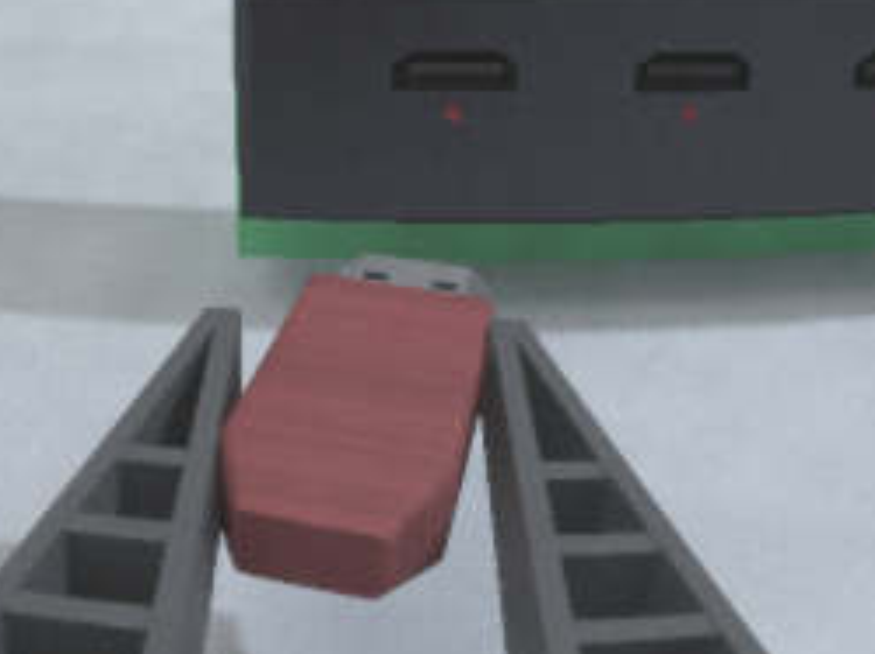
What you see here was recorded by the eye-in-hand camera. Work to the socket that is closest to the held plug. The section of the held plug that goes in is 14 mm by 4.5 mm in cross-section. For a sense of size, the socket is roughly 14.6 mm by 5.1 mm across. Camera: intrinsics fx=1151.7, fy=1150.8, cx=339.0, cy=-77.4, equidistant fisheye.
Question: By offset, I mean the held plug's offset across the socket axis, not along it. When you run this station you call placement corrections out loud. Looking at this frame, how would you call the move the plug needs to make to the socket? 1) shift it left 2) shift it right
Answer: 2

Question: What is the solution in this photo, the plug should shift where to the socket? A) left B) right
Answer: B

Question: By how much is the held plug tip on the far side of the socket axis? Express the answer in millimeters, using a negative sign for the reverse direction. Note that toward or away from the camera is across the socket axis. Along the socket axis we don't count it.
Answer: 6.5

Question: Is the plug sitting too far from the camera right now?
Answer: Yes

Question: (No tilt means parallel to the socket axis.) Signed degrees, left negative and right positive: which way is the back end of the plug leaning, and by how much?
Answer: -11°

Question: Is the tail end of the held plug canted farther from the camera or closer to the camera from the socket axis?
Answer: closer

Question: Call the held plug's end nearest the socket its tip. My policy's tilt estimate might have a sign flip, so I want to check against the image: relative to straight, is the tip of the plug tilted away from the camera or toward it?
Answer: The tip is tilted away from the camera.

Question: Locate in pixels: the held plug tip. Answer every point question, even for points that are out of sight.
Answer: (416,280)

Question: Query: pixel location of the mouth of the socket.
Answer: (455,71)

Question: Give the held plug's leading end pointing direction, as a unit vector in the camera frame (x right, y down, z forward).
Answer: [0.23, -0.18, 0.96]

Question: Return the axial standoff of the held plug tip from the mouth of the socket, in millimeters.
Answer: 33.0 mm

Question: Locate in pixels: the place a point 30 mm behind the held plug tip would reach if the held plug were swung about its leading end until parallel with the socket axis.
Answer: (431,507)

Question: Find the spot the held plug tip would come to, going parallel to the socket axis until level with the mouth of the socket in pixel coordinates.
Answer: (406,128)
